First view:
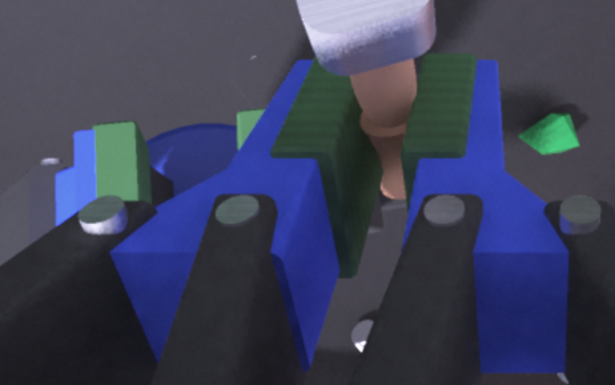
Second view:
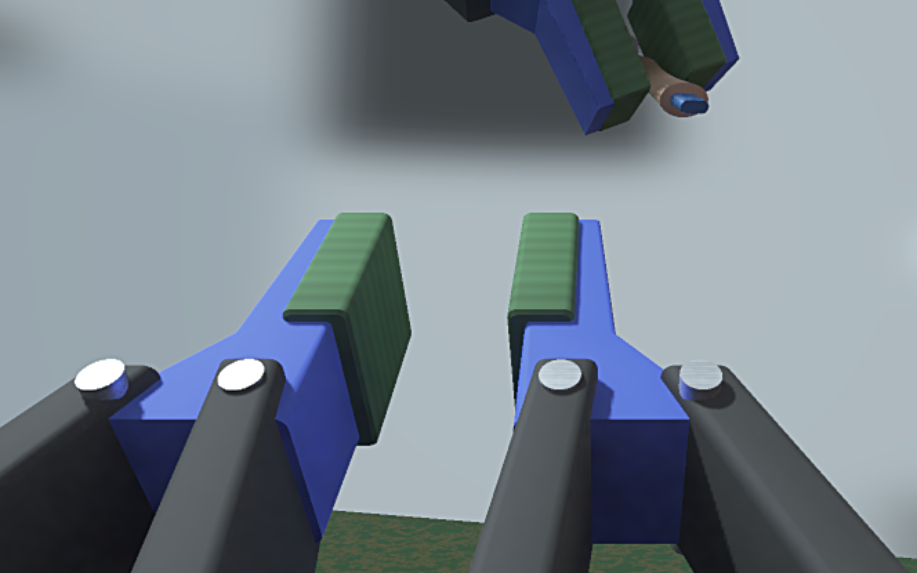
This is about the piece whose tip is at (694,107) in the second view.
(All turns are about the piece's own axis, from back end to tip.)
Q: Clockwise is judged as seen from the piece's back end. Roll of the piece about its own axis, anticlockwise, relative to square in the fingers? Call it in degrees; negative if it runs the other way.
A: 20

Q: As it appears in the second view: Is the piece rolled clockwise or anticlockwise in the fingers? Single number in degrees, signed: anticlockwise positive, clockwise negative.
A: -20

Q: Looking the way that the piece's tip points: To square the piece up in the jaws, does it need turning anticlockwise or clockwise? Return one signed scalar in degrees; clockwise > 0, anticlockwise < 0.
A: 20

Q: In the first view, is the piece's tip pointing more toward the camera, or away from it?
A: away

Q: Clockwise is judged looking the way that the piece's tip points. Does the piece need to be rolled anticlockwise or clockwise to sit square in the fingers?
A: clockwise
